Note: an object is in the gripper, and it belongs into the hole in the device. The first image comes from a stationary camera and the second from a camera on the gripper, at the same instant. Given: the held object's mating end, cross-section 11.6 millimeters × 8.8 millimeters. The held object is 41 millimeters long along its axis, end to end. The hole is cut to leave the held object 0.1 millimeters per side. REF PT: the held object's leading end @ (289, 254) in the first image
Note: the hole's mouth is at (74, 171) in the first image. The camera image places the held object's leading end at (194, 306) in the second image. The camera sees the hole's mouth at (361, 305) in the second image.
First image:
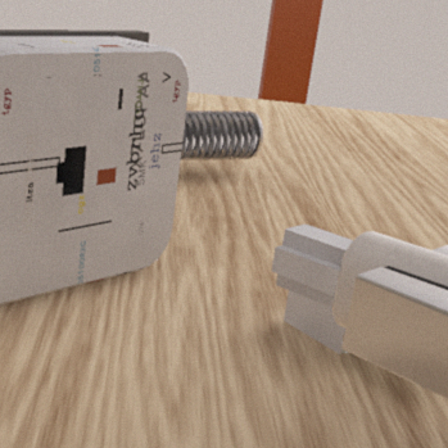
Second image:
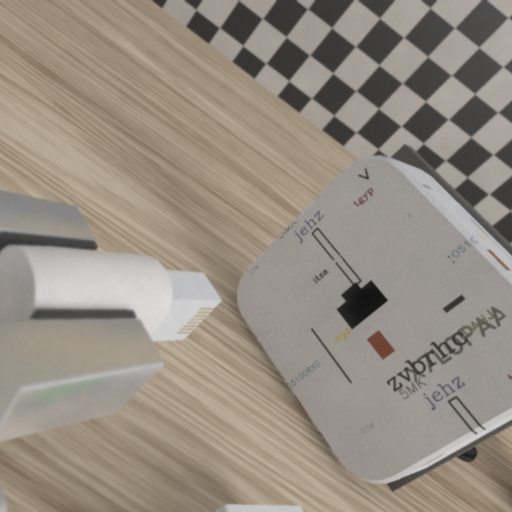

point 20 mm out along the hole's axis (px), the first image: (131, 192)
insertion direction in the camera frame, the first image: [-0.70, -0.34, 0.63]
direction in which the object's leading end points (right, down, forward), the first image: [-0.70, -0.34, 0.63]
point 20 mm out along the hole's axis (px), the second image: (321, 304)
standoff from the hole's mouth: 64.7 mm
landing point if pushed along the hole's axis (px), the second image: (359, 308)
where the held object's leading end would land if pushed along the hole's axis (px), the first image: (75, 174)
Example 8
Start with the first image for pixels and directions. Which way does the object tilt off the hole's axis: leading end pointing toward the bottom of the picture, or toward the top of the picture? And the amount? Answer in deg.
0°
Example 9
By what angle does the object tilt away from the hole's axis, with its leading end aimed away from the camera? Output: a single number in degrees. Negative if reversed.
0
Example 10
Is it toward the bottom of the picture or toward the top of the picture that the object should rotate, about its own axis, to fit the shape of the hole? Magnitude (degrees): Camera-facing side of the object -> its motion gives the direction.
0°
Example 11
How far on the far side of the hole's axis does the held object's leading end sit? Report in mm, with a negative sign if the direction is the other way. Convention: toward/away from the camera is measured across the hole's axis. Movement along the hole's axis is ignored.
+0.8
